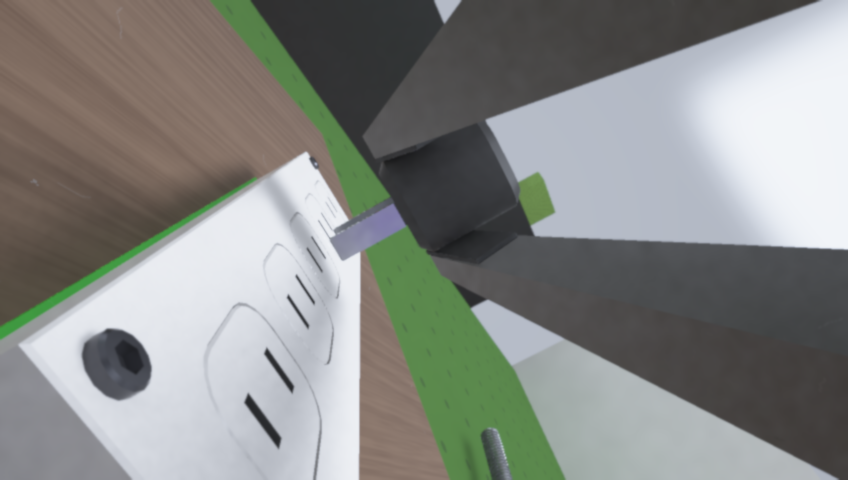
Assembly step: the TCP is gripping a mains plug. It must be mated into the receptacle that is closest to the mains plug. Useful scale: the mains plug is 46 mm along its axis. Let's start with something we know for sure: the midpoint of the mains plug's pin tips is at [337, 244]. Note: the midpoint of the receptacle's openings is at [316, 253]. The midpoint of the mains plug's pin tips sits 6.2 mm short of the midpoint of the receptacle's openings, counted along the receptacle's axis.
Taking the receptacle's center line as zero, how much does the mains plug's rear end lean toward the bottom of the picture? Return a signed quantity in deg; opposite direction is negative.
+0.6

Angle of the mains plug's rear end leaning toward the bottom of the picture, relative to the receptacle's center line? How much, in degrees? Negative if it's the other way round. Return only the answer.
+0.6

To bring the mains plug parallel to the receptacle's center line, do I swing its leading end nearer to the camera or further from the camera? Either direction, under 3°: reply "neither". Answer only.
neither
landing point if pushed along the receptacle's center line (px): [315, 257]
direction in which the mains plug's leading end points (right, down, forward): [-0.87, 0.49, 0.01]

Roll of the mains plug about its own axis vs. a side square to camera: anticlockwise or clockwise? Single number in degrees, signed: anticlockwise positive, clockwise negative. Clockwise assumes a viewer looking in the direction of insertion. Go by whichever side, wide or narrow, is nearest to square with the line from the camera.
+8.5
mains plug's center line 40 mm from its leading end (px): [476, 166]

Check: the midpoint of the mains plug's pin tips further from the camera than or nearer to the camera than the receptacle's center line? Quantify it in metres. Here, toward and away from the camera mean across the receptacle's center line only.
nearer, 0.0035 m
